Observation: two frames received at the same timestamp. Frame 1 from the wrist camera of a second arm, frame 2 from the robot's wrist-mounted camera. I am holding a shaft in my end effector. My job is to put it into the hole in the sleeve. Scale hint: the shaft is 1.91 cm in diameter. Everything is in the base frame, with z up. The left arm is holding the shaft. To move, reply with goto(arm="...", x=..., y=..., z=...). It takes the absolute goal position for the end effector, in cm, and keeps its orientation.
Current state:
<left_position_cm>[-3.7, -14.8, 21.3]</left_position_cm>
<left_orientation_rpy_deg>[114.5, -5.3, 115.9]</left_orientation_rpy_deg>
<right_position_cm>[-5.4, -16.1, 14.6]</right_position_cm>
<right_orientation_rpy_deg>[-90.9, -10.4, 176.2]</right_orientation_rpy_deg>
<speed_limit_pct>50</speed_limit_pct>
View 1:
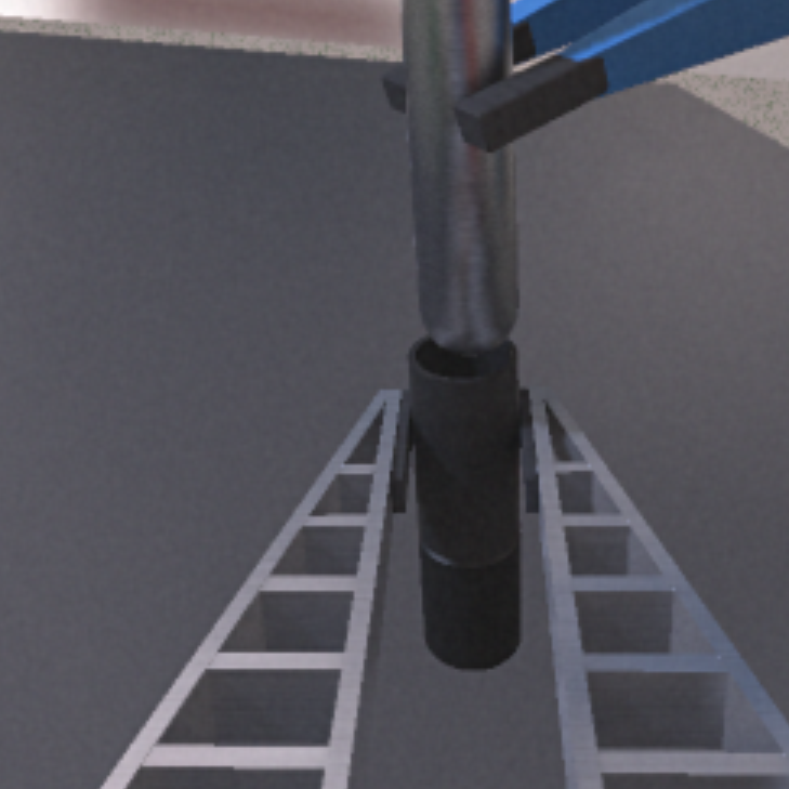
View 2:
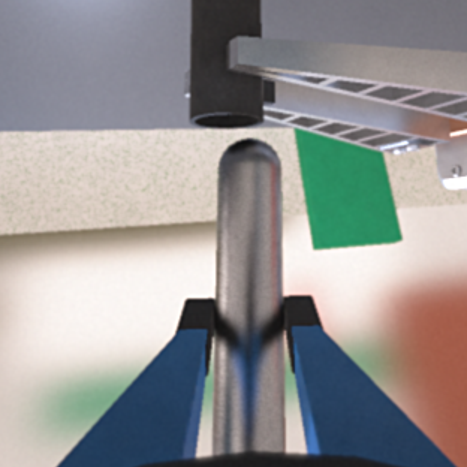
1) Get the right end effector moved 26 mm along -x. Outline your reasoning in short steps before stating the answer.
Now at [-5.4, -16.1, 14.6]
Move by [-2.6, 0.0, 0.0]
x: -5.4 - 2.6 = -8.0
y: -16.1 + 0.0 = -16.1
z: 14.6 + 0.0 = 14.6
=> goto(arm="right", x=-8.0, y=-16.1, z=14.6)
